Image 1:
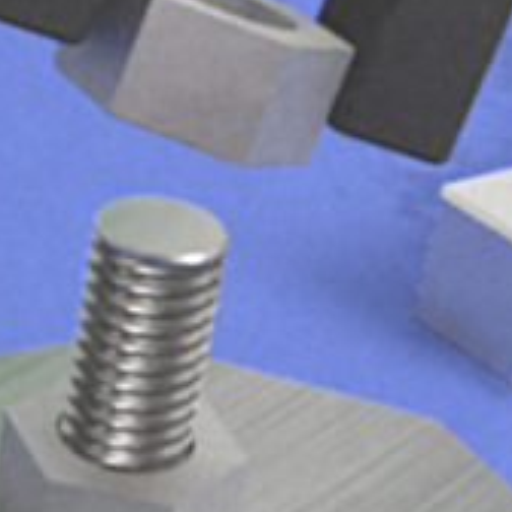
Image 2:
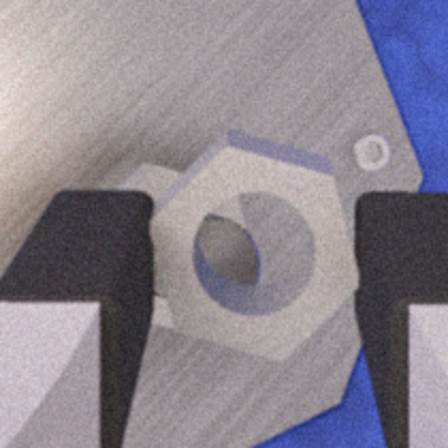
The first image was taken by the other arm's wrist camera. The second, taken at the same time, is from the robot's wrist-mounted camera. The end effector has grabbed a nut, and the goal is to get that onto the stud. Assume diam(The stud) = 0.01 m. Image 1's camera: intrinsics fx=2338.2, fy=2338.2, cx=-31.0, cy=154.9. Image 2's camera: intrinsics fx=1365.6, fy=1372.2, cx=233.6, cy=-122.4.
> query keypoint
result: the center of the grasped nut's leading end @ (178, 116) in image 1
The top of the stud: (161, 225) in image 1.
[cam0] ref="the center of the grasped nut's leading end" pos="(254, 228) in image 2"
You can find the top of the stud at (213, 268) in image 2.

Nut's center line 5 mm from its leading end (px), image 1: (205, 47)
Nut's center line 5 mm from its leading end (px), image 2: (254, 242)
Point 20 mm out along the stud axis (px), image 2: (268, 295)
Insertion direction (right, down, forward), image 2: [-0.24, 0.16, 0.96]
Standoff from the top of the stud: 10.8 mm
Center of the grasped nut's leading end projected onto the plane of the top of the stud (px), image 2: (226, 219)
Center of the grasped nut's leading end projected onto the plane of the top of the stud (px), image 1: (154, 255)
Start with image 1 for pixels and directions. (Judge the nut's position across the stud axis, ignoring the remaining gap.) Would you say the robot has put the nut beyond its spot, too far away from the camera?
No
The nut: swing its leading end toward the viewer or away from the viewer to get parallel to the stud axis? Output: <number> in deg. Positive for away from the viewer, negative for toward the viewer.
+13
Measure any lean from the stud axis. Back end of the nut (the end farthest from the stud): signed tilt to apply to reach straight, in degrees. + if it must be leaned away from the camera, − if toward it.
-13°
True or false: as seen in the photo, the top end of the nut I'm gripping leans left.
False
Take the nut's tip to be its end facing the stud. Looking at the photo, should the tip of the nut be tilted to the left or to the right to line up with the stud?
To the right.
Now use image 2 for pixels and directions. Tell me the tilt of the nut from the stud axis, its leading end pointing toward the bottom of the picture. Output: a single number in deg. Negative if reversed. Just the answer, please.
-9
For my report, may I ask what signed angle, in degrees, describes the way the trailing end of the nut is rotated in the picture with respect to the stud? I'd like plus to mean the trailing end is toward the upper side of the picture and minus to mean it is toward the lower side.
-9°
